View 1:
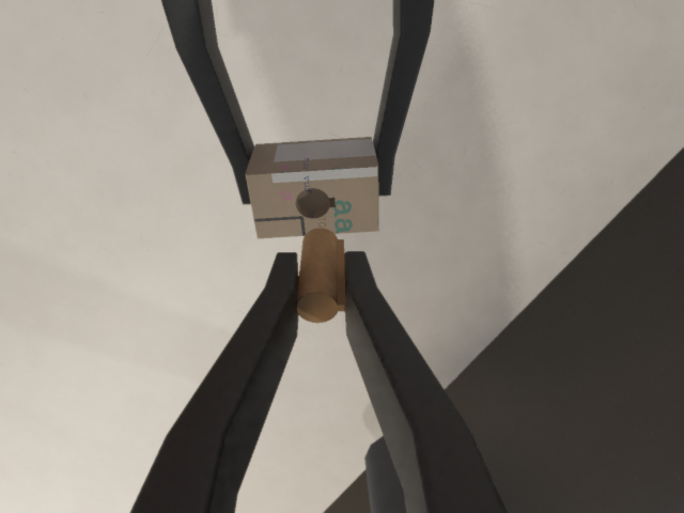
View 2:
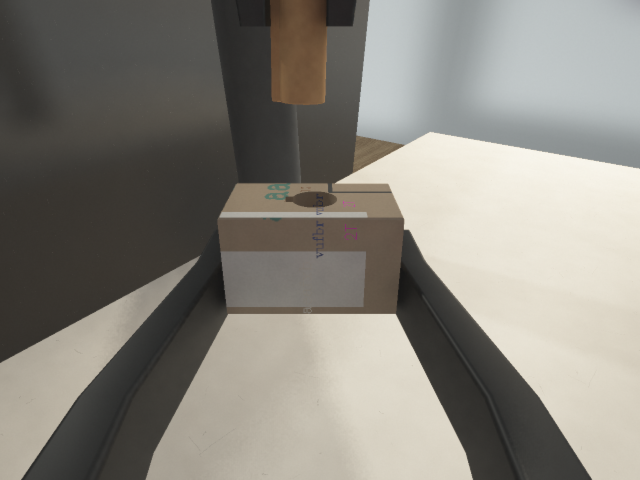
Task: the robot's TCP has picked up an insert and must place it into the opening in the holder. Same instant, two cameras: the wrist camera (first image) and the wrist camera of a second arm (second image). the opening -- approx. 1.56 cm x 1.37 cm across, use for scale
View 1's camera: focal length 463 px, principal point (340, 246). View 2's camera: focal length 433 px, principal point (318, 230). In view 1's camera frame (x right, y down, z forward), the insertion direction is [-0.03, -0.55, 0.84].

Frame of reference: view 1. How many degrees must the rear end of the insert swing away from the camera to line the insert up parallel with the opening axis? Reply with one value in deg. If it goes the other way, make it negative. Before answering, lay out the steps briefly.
If it were straight, the insert would be seen about 33° from end-on
It's seen about 35° from end-on
Its rear end leans 35 - 33 = 2° away from the camera, so its tip points towards the camera
So: -2
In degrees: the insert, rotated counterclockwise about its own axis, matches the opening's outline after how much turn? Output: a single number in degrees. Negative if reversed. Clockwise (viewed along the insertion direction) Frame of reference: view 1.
4
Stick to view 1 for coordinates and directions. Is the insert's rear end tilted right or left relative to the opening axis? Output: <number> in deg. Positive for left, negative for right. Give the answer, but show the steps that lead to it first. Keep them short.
Tip at (320, 242)
30 mm back along its center line: (317, 300)
If it were straight, that would be at (319, 298)
The difference has a component of 2.2 px left
At about 3.43 px/mm, that's 2.2 / 3.43 = 0.6 mm
Its rear end leans asin(0.6 / 30) = 1° that way, so its tip points right
So: 1
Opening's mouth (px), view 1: (312, 203)
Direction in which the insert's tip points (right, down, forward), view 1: [-0.01, -0.58, 0.82]
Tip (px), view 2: (302, 102)
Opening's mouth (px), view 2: (314, 199)
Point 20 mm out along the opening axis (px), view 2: (314, 132)
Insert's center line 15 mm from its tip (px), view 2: (303, 42)
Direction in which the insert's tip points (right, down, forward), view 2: [-0.02, 0.92, 0.39]
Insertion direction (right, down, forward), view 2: [0.00, 0.91, 0.42]
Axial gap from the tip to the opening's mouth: 28.2 mm
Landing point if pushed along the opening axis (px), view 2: (303, 198)
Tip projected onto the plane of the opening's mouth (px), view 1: (320, 203)
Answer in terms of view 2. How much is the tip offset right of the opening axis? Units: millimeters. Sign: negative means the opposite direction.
-3.2
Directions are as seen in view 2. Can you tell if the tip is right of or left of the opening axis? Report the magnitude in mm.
Left, 3.2 mm
